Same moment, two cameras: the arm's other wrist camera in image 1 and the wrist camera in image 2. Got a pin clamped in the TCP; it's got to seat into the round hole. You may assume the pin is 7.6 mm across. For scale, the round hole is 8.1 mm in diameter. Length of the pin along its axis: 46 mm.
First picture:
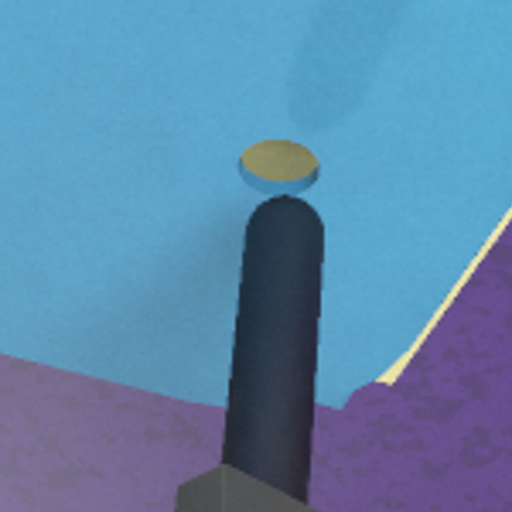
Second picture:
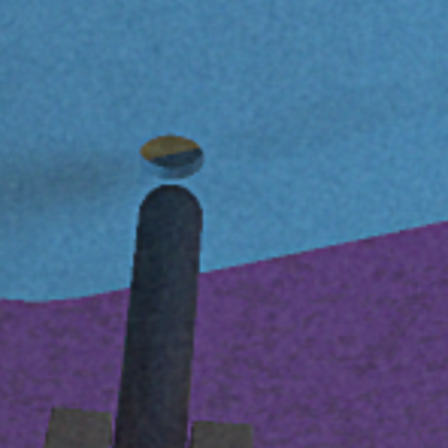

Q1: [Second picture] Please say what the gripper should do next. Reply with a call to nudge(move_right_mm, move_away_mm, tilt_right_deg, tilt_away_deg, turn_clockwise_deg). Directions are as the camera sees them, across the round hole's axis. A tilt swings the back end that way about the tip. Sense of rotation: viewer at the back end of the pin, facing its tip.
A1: nudge(-0.3, -1.2, 3, -2, 0)
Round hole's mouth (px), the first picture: (278, 168)
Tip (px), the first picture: (287, 204)
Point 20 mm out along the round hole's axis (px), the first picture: (266, 329)
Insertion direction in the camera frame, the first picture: [0.06, -0.71, 0.70]
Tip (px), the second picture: (172, 191)
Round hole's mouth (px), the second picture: (171, 158)
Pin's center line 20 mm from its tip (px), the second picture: (159, 333)
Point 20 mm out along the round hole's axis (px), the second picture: (168, 292)
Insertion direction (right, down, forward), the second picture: [0.02, -0.74, 0.67]
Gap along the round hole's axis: 4.3 mm
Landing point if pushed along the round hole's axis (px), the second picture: (173, 164)
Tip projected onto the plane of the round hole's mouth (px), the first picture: (289, 172)
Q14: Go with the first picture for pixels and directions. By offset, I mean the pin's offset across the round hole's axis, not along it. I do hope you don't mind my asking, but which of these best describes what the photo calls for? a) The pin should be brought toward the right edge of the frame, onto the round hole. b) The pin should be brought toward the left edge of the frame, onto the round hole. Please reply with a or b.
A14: b
